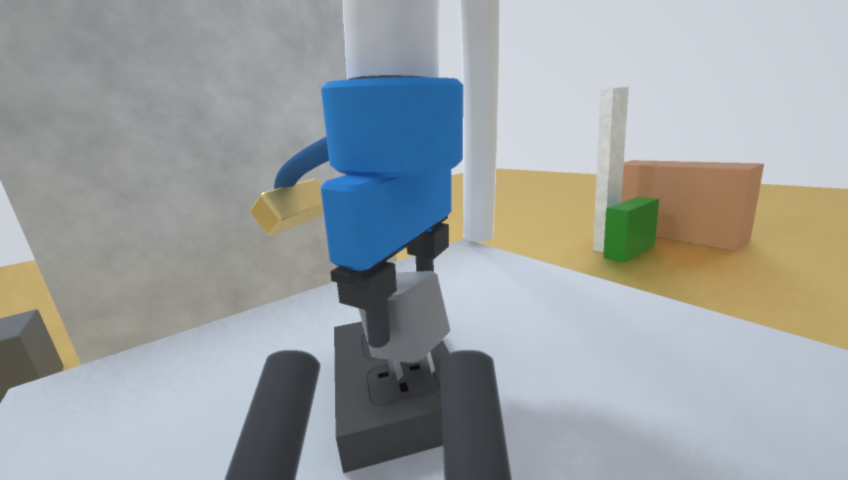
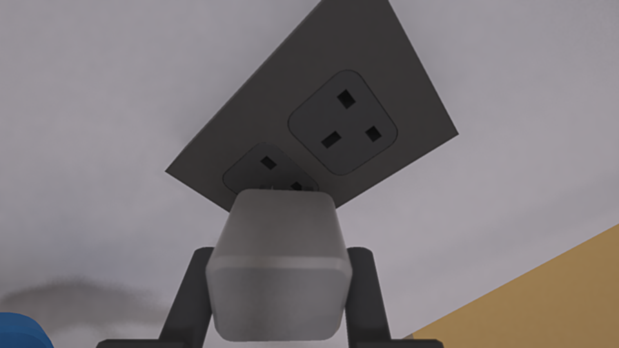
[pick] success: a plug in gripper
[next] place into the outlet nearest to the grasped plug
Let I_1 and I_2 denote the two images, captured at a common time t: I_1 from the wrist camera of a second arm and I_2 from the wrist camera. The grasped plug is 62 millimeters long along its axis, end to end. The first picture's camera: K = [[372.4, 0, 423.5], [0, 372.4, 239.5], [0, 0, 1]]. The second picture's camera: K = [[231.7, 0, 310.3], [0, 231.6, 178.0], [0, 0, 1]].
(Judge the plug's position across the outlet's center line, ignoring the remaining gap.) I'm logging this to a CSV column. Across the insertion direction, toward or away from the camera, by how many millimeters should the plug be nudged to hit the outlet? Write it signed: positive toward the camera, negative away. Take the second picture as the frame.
8.0
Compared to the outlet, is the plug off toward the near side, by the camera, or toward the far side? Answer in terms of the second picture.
Toward the far side, 8.0 mm.
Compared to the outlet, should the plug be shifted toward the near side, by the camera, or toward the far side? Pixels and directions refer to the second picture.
Toward the near side, 8.0 mm.
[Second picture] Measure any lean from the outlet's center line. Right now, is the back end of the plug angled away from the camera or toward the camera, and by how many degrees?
Toward the camera, 10.6 degrees
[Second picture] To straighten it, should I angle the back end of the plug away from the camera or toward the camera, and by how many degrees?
Away from the camera, 10.6 degrees
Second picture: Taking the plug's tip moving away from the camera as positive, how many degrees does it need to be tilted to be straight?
-10.6°
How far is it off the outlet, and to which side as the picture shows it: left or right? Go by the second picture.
9.4 mm to the right
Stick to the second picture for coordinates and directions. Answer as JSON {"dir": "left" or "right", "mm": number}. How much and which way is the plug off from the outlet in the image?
{"dir": "right", "mm": 9.4}
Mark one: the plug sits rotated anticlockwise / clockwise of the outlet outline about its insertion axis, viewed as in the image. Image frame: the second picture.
anticlockwise
